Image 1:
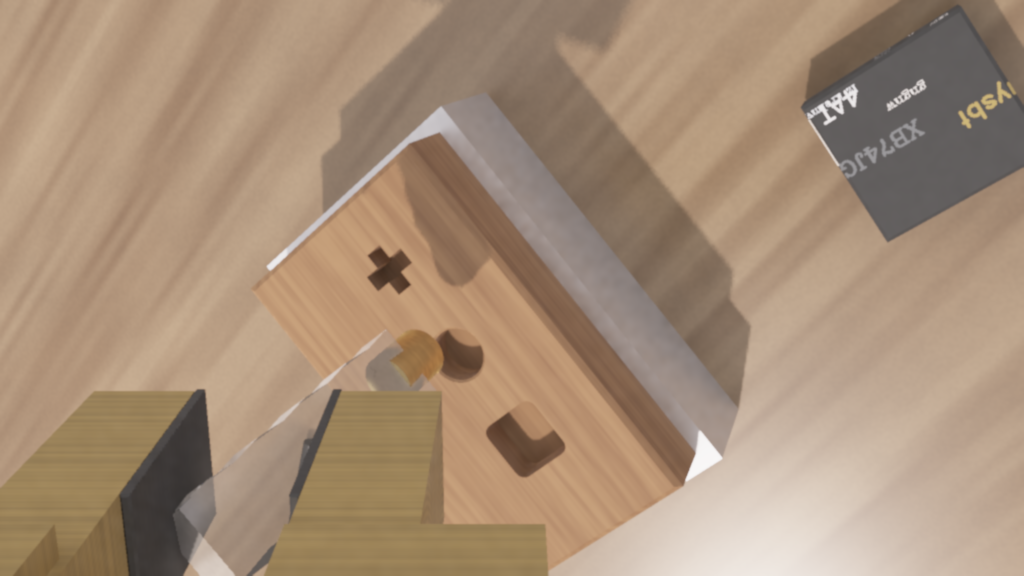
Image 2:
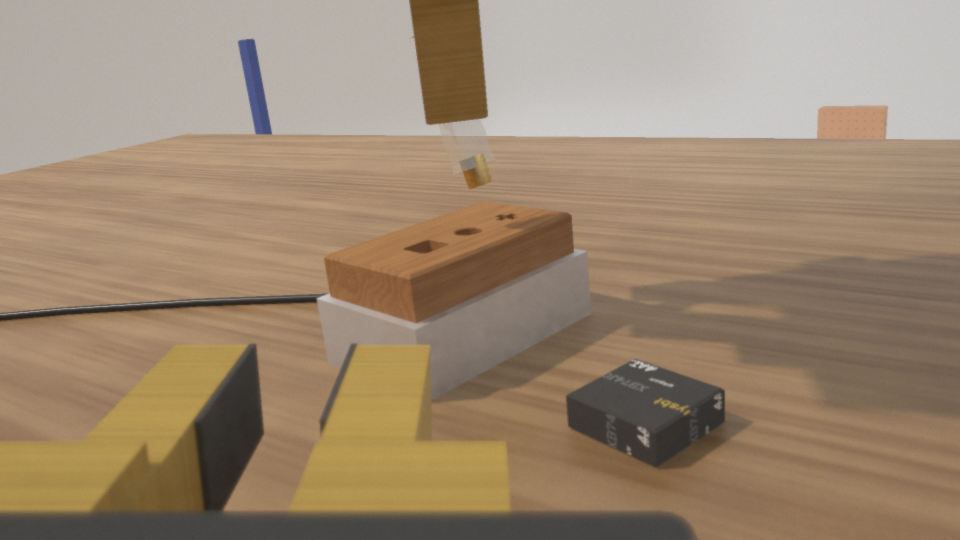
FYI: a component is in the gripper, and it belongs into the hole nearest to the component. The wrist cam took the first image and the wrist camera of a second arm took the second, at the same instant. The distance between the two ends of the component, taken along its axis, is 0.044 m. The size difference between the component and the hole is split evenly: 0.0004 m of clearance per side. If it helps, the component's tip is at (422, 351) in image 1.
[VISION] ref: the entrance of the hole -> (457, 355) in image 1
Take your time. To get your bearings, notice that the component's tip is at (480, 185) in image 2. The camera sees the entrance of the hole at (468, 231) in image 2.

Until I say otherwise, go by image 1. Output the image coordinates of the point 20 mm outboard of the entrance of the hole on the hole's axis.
(403, 403)
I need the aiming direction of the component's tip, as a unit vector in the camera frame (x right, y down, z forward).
[0.48, -0.45, 0.76]
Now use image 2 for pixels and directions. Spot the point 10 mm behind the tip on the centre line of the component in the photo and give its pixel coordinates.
(469, 151)
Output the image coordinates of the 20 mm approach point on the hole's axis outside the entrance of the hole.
(460, 162)
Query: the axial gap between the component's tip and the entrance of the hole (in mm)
12.9
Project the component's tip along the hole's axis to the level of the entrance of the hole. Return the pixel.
(485, 228)
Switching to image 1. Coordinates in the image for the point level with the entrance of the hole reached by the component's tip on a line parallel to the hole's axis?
(455, 323)
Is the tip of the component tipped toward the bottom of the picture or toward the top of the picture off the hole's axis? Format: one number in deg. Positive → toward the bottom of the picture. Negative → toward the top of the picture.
-12.3
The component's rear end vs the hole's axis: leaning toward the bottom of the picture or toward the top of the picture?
Down
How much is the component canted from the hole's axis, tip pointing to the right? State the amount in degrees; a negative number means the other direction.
10.6
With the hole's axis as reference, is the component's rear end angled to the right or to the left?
Left
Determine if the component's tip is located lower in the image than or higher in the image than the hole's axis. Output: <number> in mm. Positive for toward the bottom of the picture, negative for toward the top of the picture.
-4.9
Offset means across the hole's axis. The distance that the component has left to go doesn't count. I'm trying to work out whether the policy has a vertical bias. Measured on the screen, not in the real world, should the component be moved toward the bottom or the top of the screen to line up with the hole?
Bottom
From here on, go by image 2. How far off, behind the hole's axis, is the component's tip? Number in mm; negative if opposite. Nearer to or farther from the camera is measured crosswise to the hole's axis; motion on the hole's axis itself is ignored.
0.4
